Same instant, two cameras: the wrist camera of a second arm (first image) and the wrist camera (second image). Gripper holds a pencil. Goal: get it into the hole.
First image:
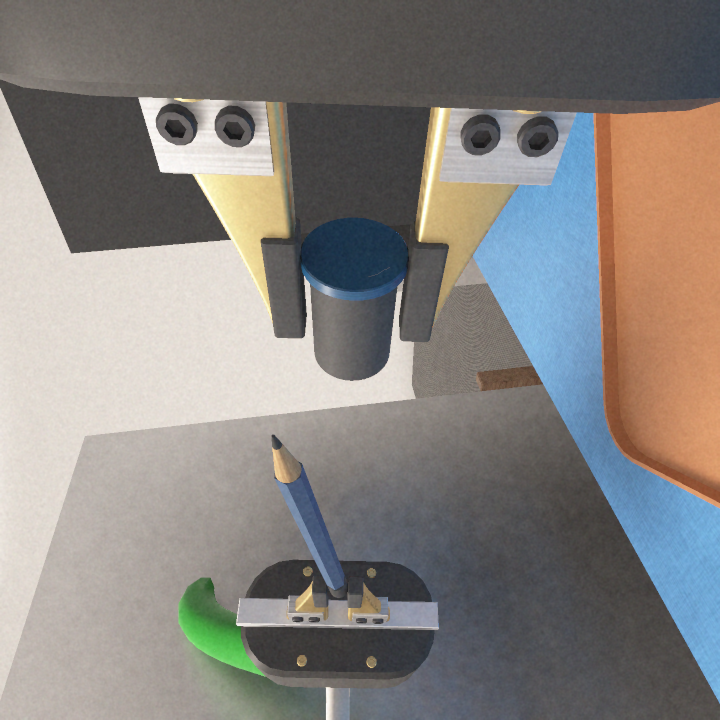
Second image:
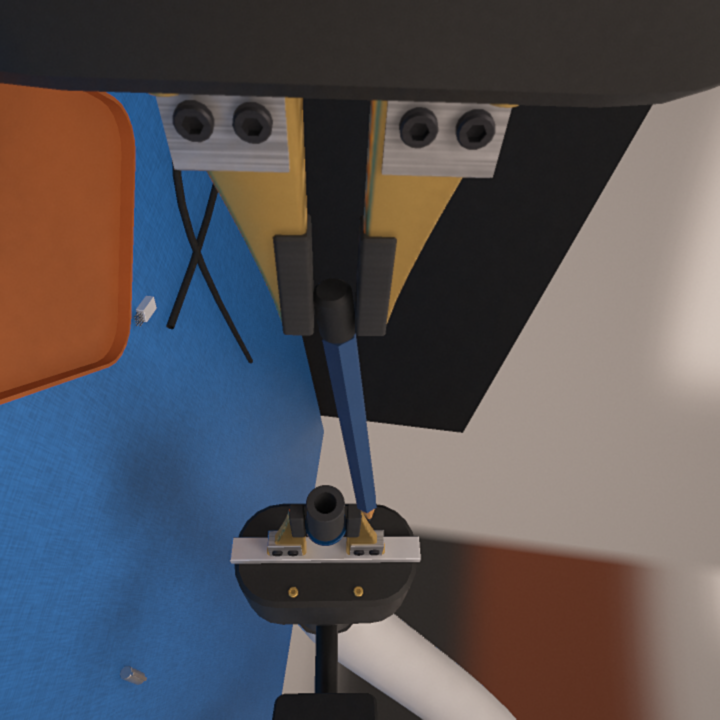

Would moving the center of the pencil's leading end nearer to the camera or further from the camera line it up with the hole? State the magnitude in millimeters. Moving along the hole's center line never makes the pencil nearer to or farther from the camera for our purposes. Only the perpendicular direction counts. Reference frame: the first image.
Further, 10.8 mm
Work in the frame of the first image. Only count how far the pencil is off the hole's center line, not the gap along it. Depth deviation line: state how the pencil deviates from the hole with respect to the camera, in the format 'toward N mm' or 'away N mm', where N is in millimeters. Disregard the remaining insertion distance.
toward 10.8 mm
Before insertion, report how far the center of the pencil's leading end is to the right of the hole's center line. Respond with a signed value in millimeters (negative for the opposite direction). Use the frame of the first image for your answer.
-19.7
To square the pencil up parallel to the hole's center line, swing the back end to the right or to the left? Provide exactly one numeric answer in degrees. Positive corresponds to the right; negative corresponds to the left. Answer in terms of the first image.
-7
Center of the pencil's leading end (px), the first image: (273, 435)
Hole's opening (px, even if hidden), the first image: (352, 350)
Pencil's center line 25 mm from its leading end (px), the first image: (292, 480)
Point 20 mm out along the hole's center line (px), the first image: (350, 399)
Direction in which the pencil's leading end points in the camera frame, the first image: [-0.09, -0.60, -0.80]
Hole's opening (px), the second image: (325, 502)
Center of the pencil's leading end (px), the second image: (369, 519)
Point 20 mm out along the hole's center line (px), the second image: (325, 485)
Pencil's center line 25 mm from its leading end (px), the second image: (365, 496)
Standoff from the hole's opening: 16.4 mm
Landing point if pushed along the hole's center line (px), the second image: (367, 532)
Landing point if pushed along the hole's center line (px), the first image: (265, 397)
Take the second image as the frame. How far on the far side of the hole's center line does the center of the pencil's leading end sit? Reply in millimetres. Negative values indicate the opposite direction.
-11.9
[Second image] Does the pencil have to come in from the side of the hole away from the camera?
No
